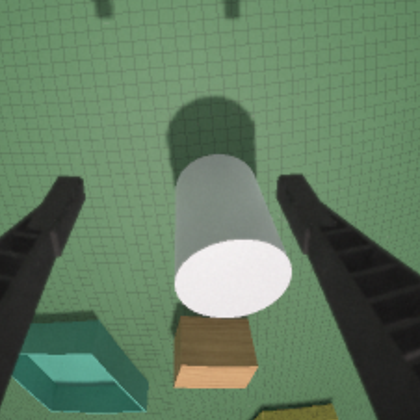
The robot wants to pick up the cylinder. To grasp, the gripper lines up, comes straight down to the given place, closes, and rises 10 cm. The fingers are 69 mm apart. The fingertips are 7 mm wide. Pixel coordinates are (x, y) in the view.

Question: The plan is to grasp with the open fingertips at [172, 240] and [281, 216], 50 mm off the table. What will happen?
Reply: It's held firmly, and lifts cleanly.
